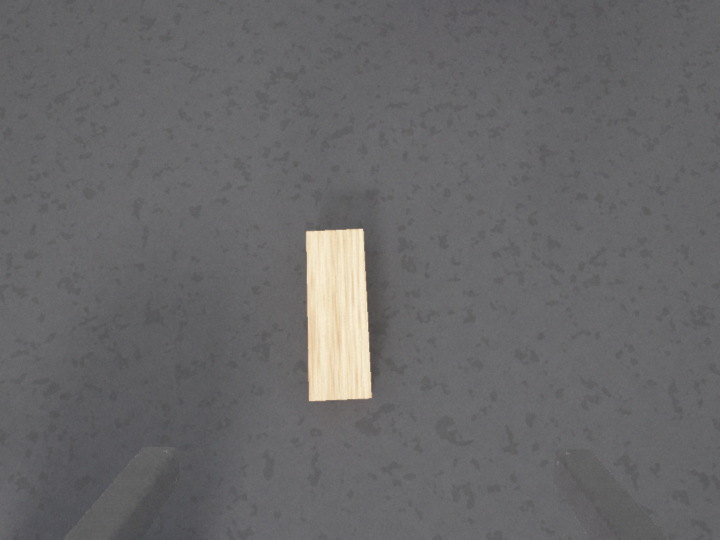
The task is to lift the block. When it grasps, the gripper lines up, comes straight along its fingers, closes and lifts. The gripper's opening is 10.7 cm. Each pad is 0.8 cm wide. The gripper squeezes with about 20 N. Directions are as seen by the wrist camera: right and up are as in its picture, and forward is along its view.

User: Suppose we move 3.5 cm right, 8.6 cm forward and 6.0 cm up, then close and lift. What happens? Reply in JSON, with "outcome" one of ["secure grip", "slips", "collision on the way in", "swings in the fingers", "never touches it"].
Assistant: {"outcome": "collision on the way in"}

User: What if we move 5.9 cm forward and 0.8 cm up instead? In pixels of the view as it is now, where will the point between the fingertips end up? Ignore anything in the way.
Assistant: [363, 384]

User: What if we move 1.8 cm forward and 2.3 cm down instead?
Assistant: [364, 512]

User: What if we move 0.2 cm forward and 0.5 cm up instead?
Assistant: [364, 446]

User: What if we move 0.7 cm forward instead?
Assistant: [365, 456]
